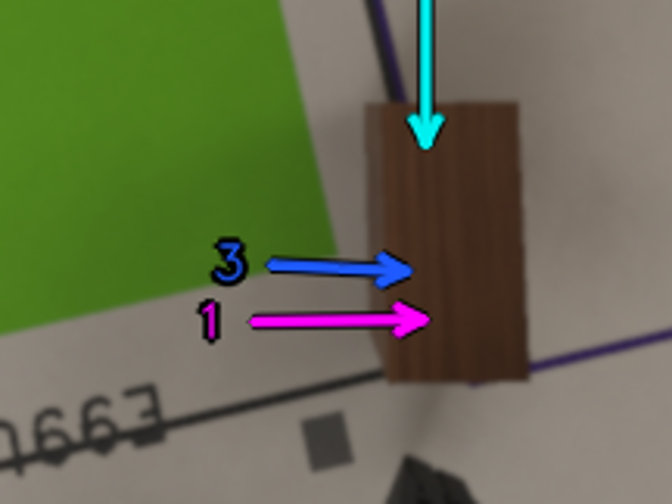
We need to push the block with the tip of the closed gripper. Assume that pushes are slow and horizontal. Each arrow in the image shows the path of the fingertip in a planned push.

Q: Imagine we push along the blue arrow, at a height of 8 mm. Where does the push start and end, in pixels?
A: From (272, 264) to (405, 271)

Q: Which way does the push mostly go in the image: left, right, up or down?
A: right

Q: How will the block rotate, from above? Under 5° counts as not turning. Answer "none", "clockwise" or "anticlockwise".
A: anticlockwise
